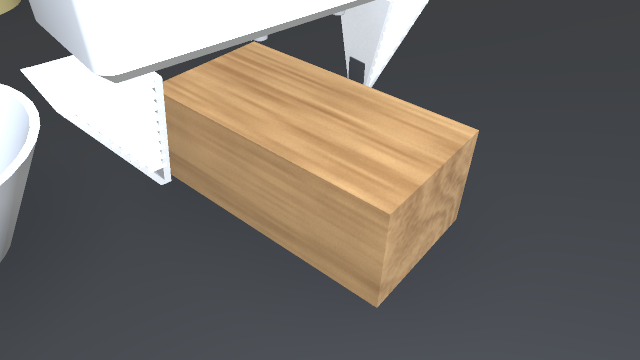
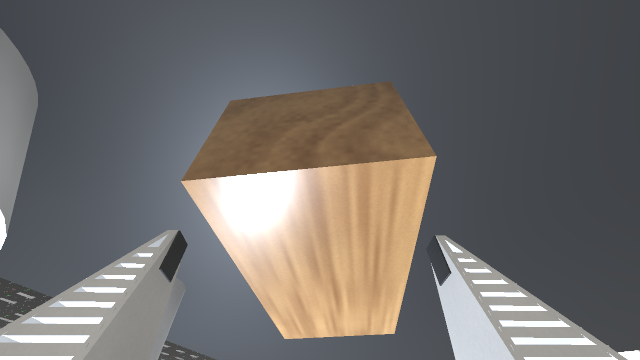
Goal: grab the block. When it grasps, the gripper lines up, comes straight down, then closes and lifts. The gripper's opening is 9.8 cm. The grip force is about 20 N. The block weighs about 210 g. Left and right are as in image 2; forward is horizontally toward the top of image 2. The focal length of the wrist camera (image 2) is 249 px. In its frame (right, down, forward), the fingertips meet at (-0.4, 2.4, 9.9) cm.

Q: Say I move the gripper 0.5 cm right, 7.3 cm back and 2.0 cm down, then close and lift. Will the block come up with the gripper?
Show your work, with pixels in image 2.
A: Open fingertips: (244, 279) and (394, 281)
Their height above the table: 1.4 cm
Way in: clear.
The fingers overlap it by 3.2 cm from their tips.
Width at the pads: 6.0 cm
Once gripped, the pads press on it head-on.
Weight: about 210 g
Center of mass: (326, 237), 6.0 cm horizontally from the middle of where it's gripped
The pads can hold that.
Answer: Yes.
